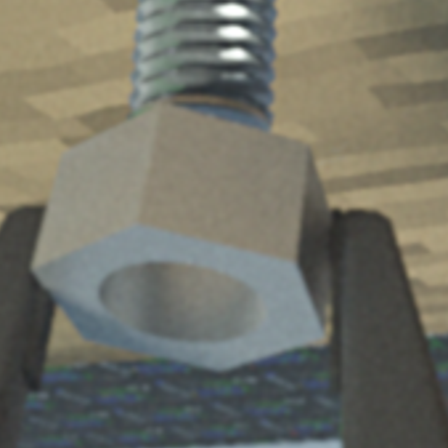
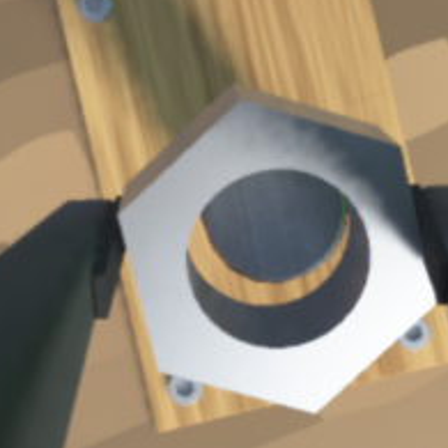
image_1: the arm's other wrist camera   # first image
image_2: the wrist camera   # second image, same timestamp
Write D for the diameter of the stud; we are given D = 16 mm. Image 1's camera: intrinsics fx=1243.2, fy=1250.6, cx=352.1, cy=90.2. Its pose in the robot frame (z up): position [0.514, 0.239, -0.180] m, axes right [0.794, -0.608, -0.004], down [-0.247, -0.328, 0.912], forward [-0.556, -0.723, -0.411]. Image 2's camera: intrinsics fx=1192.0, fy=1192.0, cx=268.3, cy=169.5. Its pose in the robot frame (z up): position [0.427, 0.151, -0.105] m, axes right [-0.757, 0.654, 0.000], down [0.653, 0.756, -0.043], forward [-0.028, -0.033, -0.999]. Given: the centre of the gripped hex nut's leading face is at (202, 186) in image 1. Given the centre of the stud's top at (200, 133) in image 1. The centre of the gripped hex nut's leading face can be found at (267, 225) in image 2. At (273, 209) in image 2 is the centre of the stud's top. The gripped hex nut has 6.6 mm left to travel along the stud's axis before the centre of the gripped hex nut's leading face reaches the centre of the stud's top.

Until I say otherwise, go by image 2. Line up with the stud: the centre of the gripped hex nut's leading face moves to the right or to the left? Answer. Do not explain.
right
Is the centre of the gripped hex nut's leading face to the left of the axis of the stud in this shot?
yes
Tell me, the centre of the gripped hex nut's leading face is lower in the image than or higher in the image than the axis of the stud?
lower
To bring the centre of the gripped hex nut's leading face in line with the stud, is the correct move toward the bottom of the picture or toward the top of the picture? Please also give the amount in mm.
1.7 mm up
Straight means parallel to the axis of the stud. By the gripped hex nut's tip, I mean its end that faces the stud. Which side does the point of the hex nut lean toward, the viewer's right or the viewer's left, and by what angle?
The viewer's left, 5°
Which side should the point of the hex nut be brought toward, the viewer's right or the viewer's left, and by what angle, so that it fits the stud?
The viewer's right, 5°
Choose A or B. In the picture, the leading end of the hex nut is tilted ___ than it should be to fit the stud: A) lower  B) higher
B
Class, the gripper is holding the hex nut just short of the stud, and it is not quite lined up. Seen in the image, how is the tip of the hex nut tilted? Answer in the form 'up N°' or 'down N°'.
up 13°
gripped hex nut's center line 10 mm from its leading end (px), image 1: (188, 271)
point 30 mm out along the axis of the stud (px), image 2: (275, 205)
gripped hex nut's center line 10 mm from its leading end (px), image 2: (275, 250)
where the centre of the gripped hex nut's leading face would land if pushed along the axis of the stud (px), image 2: (267, 225)
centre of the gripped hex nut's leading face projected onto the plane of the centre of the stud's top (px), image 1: (206, 127)
